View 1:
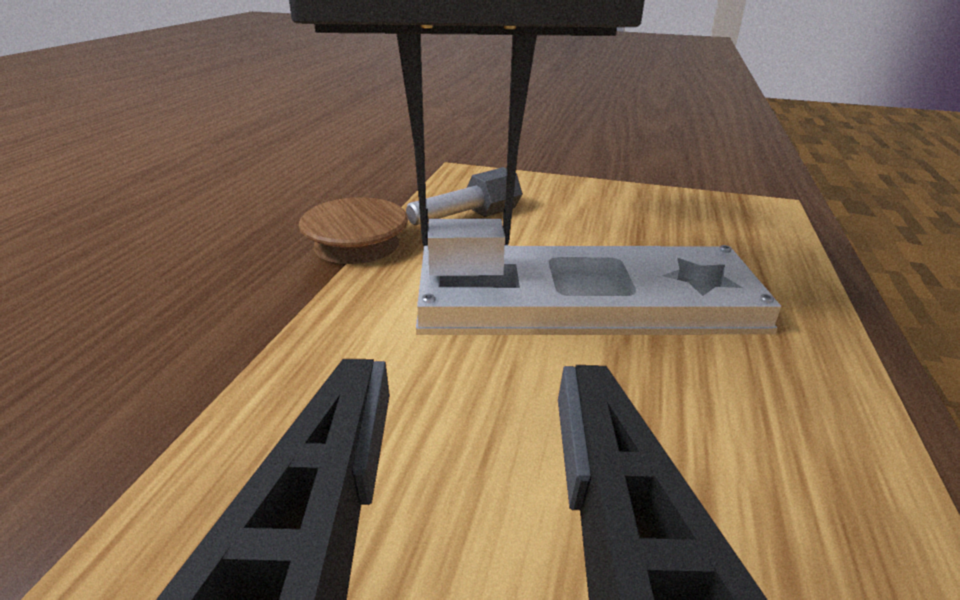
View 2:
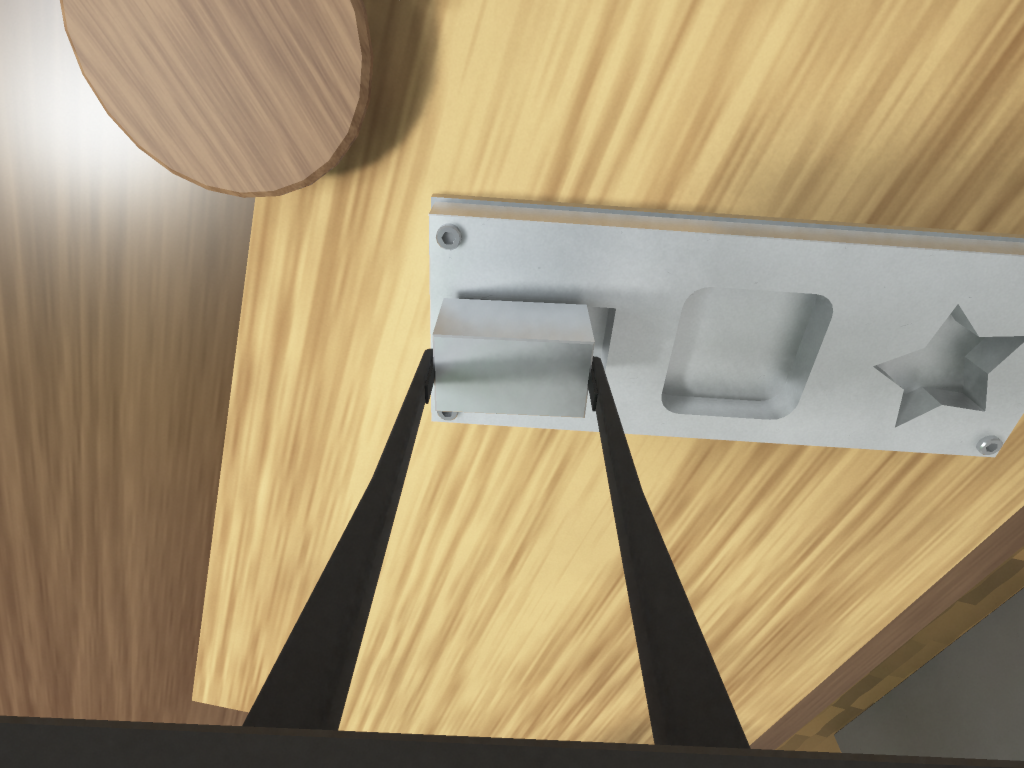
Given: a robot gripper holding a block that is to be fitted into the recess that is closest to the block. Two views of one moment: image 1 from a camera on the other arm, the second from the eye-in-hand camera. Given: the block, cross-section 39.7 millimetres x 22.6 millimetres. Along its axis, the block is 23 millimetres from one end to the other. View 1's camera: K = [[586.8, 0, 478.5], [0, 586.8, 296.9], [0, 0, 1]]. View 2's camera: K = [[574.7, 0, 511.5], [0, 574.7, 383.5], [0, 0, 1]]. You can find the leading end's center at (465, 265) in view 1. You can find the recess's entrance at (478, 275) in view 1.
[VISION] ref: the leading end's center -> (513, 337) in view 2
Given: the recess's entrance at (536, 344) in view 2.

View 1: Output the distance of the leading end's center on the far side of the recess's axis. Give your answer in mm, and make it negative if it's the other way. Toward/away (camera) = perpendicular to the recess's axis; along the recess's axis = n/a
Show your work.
View 1: leading end at (465, 265), recess at (478, 275)
View 2: leading end at (513, 337), recess at (536, 344)
Let g be the gap along the axis, d the offset away from view 1's camera, and s the offset to the right in view 1
s ≈ -7.1 mm
In view 1 it looks 5.1 mm out along the axis: 0.87 g + 0.5 d + 0.01 s = 5.1
In view 2 it looks -2.2 mm out along the axis: 0.46 g - 0.88 d + 0.12 s = -2.2
Solving: g = 3.9 mm, d = 3.6 mm
So: 3.6
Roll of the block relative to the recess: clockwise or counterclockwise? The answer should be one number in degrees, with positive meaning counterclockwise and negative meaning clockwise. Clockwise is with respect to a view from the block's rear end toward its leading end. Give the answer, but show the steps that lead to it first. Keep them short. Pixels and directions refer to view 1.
Across its leading end, its midline runs from (430, 266) to (500, 265)
Matched to the recess, that would run from (430, 265) to (500, 265)
So it's rolled about 1° counterclockwise
So: 1
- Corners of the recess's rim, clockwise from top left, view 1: (439, 263), (516, 263), (520, 287), (438, 287)
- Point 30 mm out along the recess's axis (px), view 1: (479, 225)
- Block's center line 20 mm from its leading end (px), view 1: (465, 232)
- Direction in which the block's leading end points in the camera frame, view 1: [-0.02, 0.85, 0.53]
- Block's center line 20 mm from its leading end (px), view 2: (511, 372)
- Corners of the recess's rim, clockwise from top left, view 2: (464, 298), (616, 308), (602, 386), (462, 377)
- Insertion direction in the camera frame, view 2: [0.02, -0.52, 0.85]
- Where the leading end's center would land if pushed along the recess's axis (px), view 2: (513, 331)
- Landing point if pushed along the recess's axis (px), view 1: (465, 271)
